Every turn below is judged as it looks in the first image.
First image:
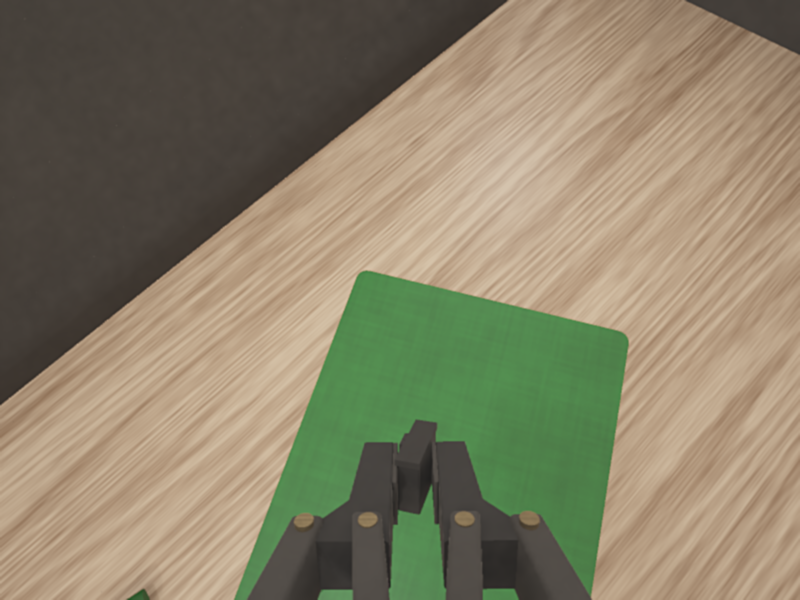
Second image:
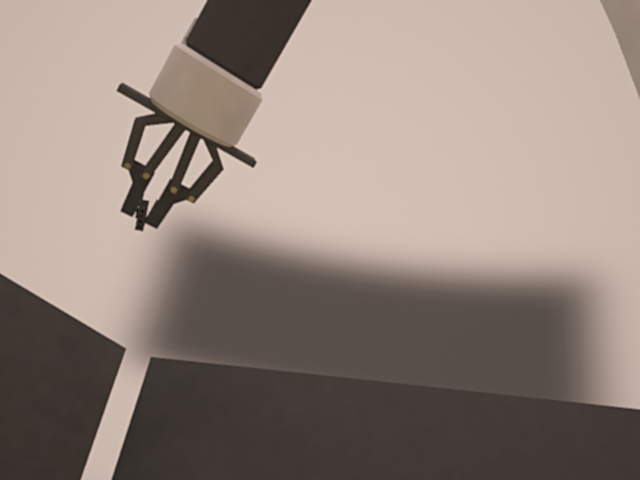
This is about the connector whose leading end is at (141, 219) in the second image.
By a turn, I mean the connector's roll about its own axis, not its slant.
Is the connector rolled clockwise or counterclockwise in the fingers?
Clockwise

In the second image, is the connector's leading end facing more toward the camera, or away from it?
Toward
